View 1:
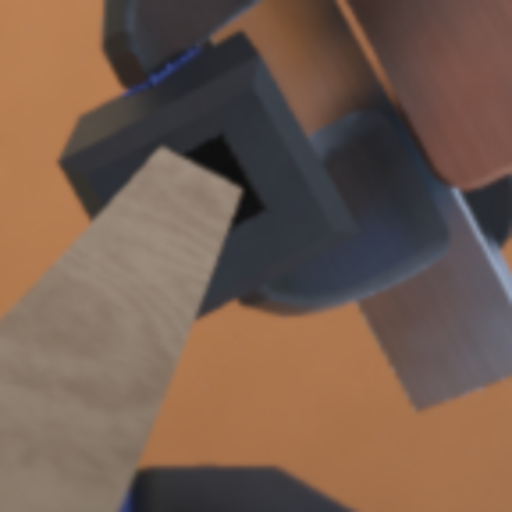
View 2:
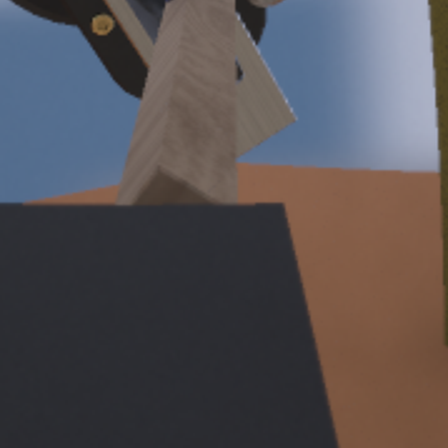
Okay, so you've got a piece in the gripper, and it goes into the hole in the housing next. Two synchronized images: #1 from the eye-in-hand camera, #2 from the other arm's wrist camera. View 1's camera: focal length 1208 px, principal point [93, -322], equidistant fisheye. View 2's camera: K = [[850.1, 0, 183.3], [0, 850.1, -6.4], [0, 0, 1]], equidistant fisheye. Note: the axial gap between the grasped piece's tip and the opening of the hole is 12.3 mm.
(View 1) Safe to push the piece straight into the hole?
Not yet. Swing the piece's rear end 7.0° right, pivoting on its tip. Twist it 33.3° clockwise, as seen from its rear end. Move the piece 2.2 mm right and 1.8 mm down in the image. Then push it straight in.
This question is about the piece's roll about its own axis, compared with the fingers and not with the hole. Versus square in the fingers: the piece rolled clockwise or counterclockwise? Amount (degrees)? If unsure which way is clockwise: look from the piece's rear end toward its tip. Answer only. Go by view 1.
clockwise, 28.1°
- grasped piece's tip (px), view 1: [179, 206]
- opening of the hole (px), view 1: [202, 194]
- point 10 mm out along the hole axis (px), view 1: [205, 219]
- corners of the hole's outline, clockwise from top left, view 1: [139, 177], [221, 133], [265, 211], [183, 254]
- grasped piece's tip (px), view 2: [172, 223]
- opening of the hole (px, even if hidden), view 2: [137, 316]
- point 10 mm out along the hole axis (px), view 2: [139, 229]
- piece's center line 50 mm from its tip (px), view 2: [196, 29]
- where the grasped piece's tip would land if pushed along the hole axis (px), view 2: [175, 327]
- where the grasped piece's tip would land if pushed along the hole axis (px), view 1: [178, 176]
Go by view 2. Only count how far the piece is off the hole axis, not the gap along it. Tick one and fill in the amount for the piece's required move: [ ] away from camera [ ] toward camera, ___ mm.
Toward camera, 1.1 mm
